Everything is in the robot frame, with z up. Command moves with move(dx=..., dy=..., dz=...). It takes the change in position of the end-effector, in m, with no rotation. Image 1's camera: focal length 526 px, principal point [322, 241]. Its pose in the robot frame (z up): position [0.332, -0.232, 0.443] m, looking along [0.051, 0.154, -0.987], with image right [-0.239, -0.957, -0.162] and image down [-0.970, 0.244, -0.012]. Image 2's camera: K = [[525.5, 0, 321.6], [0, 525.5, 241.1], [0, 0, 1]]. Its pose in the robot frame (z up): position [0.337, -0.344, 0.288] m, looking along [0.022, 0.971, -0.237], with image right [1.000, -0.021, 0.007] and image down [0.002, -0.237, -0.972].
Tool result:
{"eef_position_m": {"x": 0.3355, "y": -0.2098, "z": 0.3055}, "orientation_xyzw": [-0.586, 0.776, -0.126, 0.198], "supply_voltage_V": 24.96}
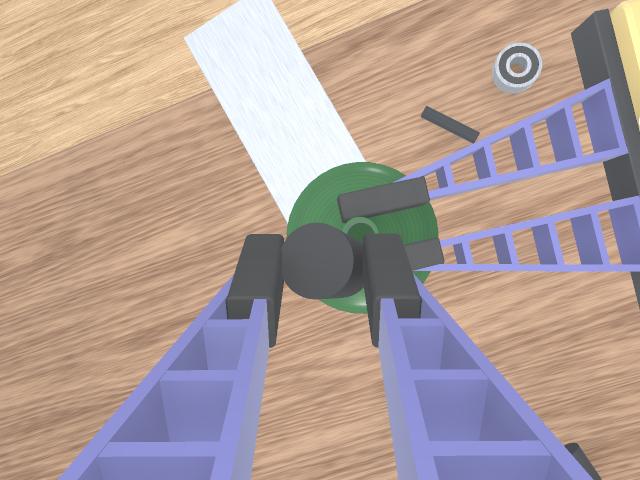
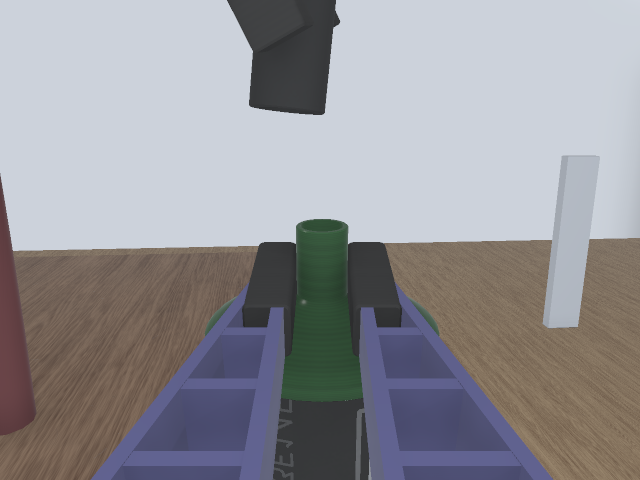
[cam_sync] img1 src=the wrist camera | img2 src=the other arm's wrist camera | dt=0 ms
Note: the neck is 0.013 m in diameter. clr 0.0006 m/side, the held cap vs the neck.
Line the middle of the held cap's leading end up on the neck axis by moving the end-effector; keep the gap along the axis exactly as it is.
move(dx=0.0085, dy=-0.0073, dz=-0.0004)
